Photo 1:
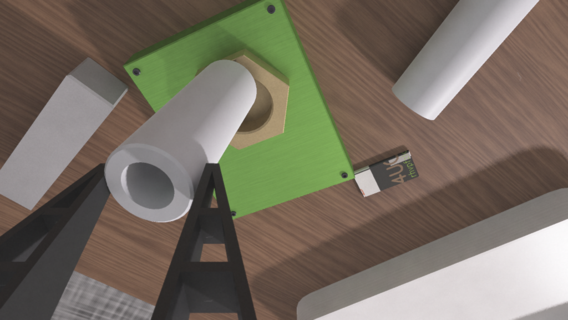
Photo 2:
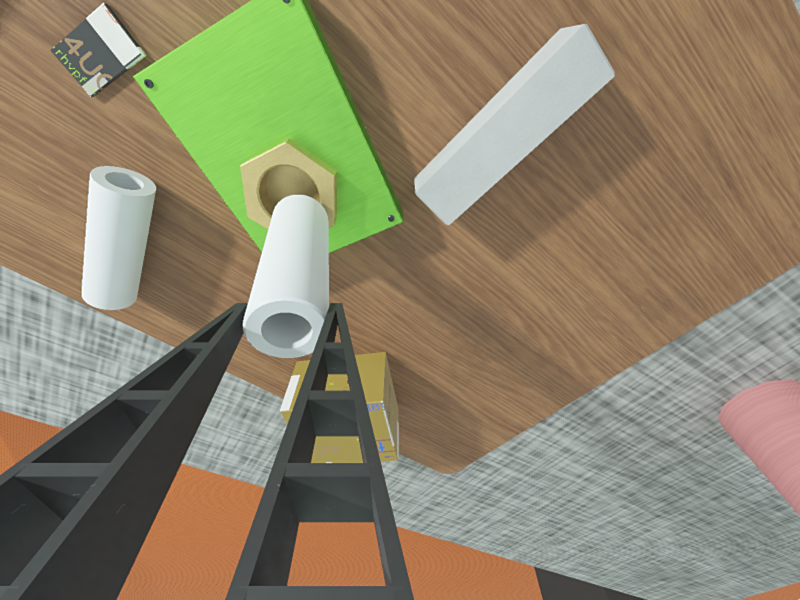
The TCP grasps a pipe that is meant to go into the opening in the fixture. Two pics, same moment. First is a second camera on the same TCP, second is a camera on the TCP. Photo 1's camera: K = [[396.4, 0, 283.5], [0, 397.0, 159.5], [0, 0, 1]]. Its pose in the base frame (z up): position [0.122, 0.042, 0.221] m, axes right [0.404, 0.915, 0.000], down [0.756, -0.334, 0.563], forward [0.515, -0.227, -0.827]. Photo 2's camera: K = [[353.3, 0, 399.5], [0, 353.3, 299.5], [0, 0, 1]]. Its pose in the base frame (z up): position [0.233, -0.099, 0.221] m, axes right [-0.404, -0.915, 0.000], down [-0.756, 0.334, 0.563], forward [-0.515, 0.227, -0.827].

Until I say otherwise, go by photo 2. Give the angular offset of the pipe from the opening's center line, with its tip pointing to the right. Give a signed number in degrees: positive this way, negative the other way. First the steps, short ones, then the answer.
Tip at [301, 220]
50 mm back along its center line: [294, 269]
If it were straight, that would be at [274, 263]
The difference has a component of 18.0 px to the right
At about 2.25 px/mm, that's 18.0 / 2.25 = 8.0 mm
Its back end leans asin(8.0 / 50) = 9° that way, so its tip points to the left
=> -9
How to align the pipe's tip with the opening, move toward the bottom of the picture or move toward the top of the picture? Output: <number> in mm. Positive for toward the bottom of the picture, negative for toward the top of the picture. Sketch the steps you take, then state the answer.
Tip at [301, 220], opening at [289, 197]
Gap along the axis ≈ 3.7 mm
Pushed straight in, it lands at [302, 218]
Its miss has a component of 21.0 px toward the bottom of the picture
Scale that way ≈ 1.77 px/mm
Offset = 21.0 / 1.77 = 11.9 mm
=> -11.9
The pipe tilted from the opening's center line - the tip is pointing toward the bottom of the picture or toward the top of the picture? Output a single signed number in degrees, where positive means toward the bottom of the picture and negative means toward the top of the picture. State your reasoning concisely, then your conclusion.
Tip at [301, 220]
50 mm back along its center line: [294, 269]
If it were straight, that would be at [274, 263]
The difference has a component of 7.2 px toward the bottom of the picture
At about 2.02 px/mm, that's 7.2 / 2.02 = 3.6 mm
Its back end leans asin(3.6 / 50) = 4° that way, so its tip points toward the top of the picture
=> -4
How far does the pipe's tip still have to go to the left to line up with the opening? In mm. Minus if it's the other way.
5.5
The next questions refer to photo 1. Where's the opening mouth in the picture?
[240, 106]
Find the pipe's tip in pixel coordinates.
[228, 88]
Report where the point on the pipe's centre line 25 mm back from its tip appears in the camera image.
[212, 107]
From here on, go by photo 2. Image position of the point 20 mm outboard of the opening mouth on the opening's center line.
[278, 210]
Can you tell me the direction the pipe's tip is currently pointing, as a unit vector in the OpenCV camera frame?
[-0.16, -0.61, 0.77]
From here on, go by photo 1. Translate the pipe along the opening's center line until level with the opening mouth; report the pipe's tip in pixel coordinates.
[228, 85]
